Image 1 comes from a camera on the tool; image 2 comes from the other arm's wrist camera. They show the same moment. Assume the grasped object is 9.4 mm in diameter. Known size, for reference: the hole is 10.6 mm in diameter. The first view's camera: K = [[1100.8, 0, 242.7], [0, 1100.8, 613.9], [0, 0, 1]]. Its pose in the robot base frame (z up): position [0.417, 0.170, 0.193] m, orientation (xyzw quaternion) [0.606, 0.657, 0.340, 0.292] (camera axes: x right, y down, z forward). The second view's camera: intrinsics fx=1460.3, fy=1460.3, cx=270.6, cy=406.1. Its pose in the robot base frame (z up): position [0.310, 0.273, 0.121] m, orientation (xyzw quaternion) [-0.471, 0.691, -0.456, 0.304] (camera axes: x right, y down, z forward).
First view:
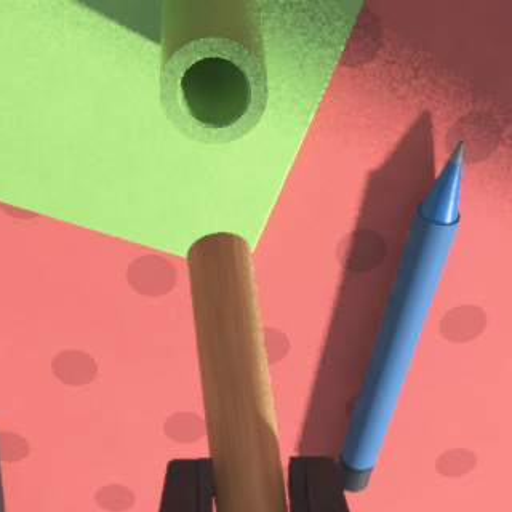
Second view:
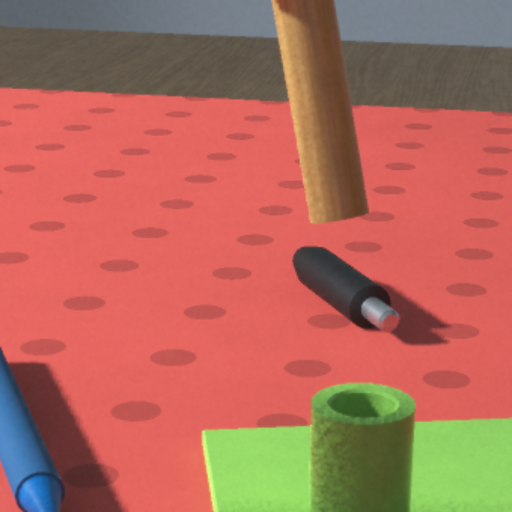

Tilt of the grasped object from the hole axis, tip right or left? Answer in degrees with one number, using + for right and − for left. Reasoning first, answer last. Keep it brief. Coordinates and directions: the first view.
Tip at (219, 255)
30 mm back along its center line: (241, 433)
If it were straight, that would be at (222, 397)
The difference has a component of 18.6 px right
At about 7.65 px/mm, that's 18.6 / 7.65 = 2.4 mm
Its rear end leans asin(2.4 / 30) = 5° that way, so its tip points left
=> -5
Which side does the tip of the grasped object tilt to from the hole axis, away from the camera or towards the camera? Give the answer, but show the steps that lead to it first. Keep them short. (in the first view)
If it were straight, the grasped object would be seen about 35° from end-on
It's seen about 50° from end-on
Its rear end leans 50 - 35 = 15° away from the camera, so its tip points towards the camera
=> Towards
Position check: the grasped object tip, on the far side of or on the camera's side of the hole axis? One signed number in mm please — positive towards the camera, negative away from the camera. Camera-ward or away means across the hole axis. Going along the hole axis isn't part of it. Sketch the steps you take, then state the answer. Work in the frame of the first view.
The first view: tip at (219, 255), hole at (213, 92)
The second view: tip at (339, 217), hole at (363, 403)
Let g be the gap along the axis, d the offset away from the first view's camera, and s the offset to the right in the first view
s ≈ 0.1 mm
In the first view it looks 21.1 mm out along the axis: 0.47 g + 0.88 d = 21.1
In the second view it looks 29.1 mm out along the axis: 0.92 g + 0.34 d - 0.21 s = 29.1
Solving: g = 28.4 mm, d = 8.8 mm
=> -8.8
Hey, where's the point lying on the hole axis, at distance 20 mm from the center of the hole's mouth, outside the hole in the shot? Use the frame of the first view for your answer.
(215, 165)
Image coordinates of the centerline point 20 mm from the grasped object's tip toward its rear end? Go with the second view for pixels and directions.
(318, 89)
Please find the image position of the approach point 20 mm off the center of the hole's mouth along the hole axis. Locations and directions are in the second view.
(367, 284)
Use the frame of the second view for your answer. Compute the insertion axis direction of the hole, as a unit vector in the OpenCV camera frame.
[-0.01, 0.92, 0.40]
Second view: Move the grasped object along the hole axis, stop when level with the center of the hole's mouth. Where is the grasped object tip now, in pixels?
(335, 384)
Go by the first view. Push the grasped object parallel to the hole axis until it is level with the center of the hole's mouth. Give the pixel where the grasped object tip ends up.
(216, 147)
